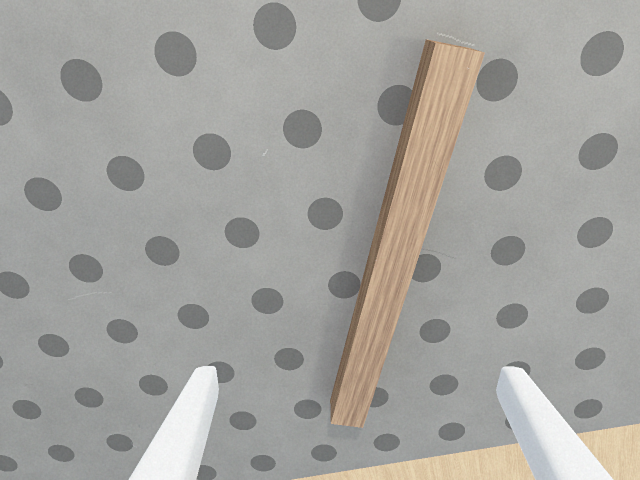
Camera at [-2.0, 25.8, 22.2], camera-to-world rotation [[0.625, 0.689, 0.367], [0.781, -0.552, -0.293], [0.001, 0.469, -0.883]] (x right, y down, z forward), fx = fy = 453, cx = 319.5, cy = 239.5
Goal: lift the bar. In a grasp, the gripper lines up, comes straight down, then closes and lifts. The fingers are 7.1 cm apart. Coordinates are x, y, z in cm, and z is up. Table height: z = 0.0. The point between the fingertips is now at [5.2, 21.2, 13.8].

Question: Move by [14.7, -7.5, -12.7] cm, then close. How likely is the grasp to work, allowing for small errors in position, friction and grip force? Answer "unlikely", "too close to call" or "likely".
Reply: too close to call

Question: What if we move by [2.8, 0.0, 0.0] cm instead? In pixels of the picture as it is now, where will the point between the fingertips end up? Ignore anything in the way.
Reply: [418, 438]

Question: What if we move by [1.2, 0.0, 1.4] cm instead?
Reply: [393, 454]

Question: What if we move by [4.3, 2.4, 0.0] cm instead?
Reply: [522, 429]
